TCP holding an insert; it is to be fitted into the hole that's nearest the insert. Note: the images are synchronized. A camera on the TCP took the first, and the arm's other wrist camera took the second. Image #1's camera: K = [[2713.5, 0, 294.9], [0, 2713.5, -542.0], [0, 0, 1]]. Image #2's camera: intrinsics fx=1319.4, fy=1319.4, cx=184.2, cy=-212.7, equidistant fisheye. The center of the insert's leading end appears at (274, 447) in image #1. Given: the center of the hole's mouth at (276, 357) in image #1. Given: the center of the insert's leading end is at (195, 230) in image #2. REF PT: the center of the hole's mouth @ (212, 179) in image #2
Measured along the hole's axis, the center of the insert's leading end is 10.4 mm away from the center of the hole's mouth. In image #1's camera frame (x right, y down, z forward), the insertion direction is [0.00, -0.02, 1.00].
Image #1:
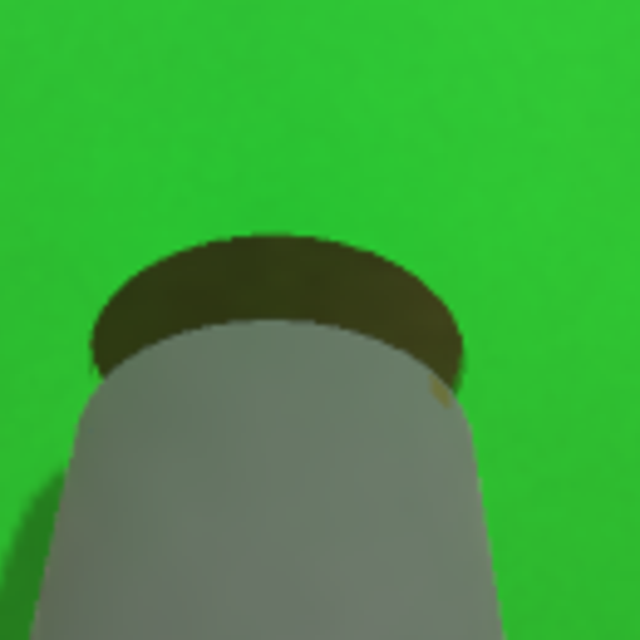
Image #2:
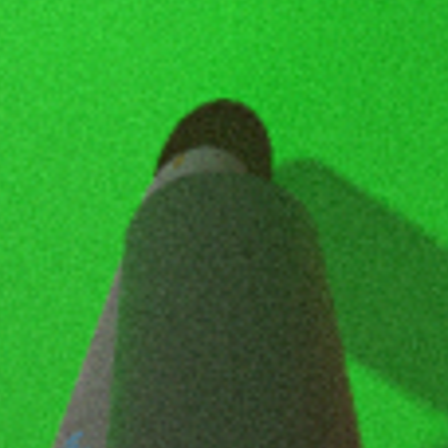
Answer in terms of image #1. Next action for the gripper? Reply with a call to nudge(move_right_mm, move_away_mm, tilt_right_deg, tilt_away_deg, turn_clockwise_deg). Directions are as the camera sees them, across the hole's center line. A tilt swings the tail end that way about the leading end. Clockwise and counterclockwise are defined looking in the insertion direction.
nudge(0.0, 0.3, 0, 0, 0)
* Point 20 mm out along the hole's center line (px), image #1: (272, 567)
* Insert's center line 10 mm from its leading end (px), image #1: (270, 564)
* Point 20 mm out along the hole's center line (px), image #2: (184, 287)
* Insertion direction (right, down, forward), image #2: [0.12, -0.12, 0.99]
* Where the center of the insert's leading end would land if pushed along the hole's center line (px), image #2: (208, 178)
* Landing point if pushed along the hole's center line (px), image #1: (276, 349)
